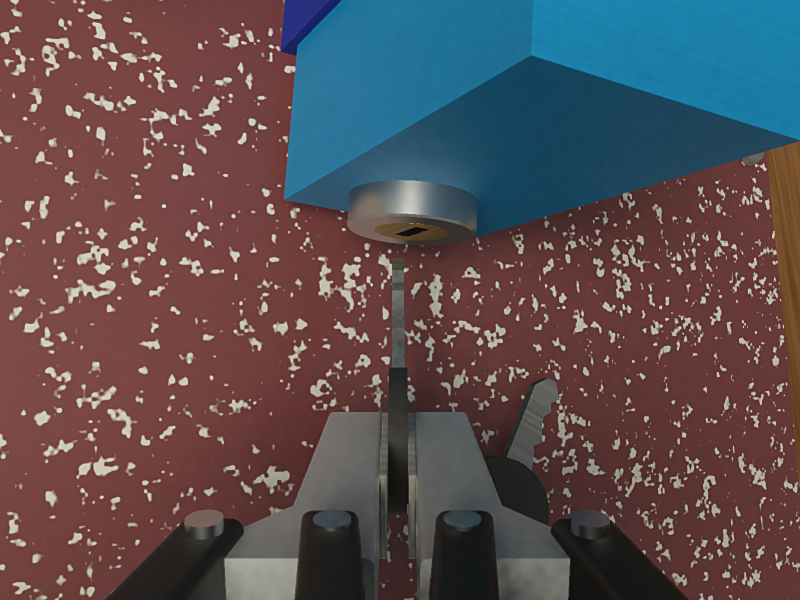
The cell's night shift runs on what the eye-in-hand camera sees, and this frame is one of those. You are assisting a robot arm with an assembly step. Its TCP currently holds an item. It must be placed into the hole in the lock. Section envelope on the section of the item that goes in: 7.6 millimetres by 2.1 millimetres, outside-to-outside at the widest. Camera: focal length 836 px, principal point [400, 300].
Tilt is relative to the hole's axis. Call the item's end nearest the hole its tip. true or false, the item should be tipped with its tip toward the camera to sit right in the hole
true
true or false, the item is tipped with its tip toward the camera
false
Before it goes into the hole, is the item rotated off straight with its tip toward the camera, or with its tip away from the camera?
It's rotated with its tip away from the camera.
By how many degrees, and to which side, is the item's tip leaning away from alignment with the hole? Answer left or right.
3.7 degrees, left
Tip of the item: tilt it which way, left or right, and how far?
3.7° to the right
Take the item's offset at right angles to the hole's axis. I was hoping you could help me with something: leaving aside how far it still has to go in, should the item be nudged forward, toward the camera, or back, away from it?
forward
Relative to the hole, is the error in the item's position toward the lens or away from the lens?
Away from the lens
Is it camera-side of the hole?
No.
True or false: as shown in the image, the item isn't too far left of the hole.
False
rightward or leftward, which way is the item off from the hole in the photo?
leftward
